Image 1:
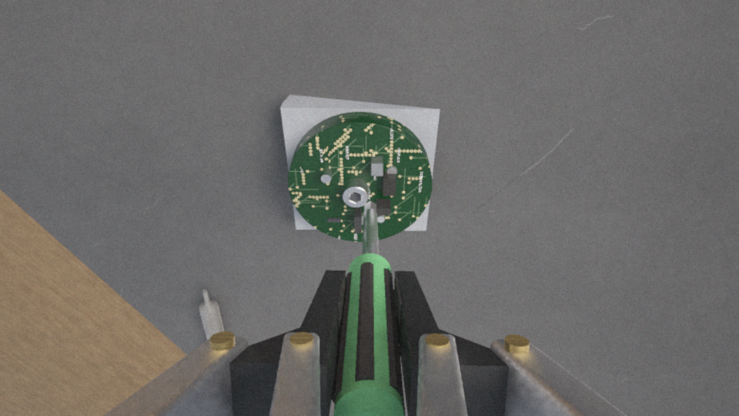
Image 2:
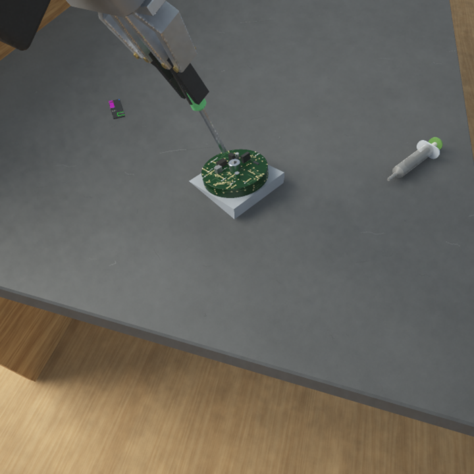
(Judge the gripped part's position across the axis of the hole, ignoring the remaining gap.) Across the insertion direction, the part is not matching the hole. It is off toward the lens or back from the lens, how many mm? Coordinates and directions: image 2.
Back from the lens, 3.0 mm.
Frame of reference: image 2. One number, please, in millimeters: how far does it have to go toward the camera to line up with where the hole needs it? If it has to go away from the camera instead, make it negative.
+3.0 mm
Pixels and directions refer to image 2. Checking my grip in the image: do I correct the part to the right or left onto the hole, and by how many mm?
Right, 8.1 mm
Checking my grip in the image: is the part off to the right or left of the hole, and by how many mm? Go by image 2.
Left, 8.1 mm
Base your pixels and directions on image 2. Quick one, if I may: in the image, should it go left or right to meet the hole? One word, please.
right
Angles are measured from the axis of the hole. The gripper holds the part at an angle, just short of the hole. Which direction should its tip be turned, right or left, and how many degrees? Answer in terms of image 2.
Left, 14 degrees
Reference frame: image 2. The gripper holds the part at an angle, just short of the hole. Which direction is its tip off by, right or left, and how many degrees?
Right, 14 degrees
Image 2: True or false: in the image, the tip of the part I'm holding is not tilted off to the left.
True
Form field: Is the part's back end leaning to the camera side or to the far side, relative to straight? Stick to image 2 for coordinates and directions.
The back end leans 10° to the camera side.
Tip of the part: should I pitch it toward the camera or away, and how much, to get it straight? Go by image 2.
Toward, 10°
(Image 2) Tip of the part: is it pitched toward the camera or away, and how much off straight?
Away, 10°
